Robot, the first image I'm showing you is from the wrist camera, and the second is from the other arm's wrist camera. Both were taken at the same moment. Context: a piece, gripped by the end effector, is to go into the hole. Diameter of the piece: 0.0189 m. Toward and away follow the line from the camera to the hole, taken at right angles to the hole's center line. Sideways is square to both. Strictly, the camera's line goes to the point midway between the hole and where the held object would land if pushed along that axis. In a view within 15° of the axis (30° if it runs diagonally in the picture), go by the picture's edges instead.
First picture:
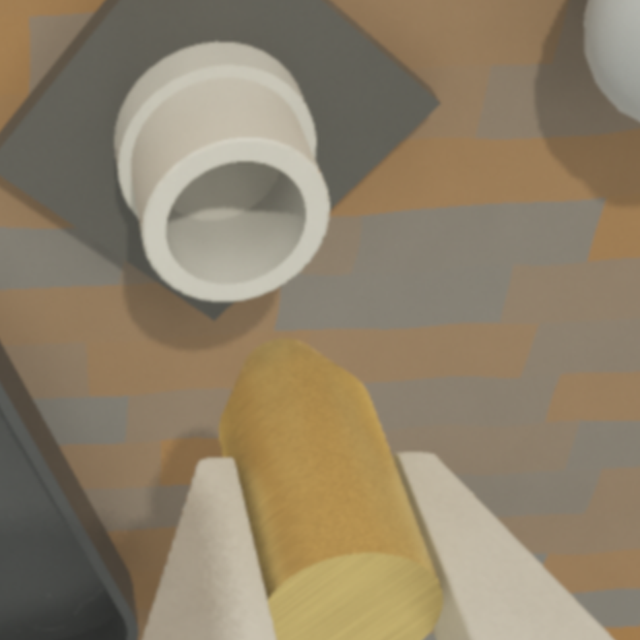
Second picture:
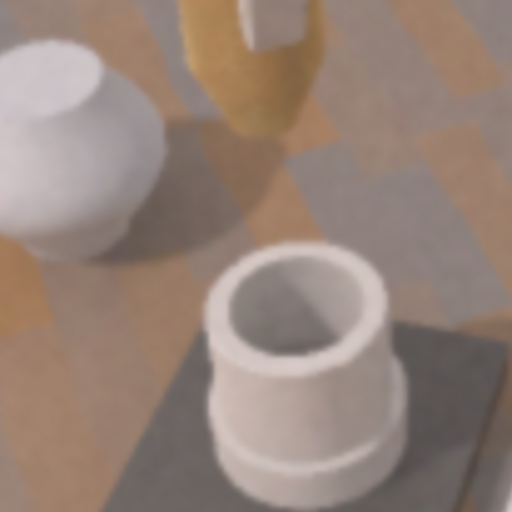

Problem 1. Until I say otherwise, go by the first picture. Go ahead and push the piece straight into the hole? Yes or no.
No. Shift the piece 1.2 mm farther from the camera. Then guide it straight in.

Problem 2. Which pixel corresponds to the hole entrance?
[235, 225]

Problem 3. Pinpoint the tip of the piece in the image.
[278, 368]

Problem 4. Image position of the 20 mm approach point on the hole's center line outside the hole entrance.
[256, 297]

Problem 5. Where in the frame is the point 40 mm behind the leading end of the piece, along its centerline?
[345, 595]

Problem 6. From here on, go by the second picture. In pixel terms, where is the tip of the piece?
[264, 116]

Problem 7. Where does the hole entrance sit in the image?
[296, 304]

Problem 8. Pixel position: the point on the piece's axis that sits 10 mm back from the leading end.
[257, 59]

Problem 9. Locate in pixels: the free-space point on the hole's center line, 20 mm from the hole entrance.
[284, 210]

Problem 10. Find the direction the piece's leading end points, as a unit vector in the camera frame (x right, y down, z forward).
[0.02, 0.75, 0.66]

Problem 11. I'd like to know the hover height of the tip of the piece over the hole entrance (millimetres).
38.5 mm

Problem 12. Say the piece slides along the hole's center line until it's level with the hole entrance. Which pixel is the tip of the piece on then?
[289, 308]

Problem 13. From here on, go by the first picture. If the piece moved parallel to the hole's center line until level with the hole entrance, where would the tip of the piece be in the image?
[234, 218]
